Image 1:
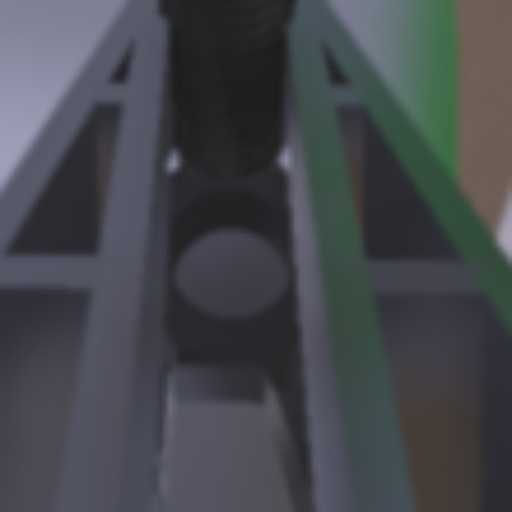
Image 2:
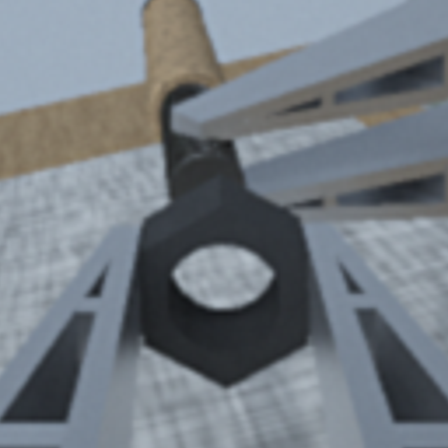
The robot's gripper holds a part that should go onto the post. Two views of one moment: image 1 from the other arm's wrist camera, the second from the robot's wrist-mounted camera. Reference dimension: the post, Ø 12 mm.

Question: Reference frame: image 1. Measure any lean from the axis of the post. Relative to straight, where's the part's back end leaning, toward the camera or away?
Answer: It's leaning away from the camera.
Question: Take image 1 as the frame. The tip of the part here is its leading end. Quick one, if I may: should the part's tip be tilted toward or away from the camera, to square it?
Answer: Away
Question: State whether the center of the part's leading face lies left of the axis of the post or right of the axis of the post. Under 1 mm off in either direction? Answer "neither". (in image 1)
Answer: neither
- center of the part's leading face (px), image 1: [231, 250]
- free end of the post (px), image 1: [228, 126]
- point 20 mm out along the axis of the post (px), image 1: [230, 237]
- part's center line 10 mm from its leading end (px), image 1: [232, 290]
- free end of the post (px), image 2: [207, 191]
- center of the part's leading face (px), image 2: [222, 259]
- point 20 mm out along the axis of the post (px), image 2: [219, 251]
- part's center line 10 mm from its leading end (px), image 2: [223, 298]
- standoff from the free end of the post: 22.2 mm
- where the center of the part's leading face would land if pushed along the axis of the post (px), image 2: [208, 191]
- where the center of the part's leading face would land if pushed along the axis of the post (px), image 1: [229, 127]
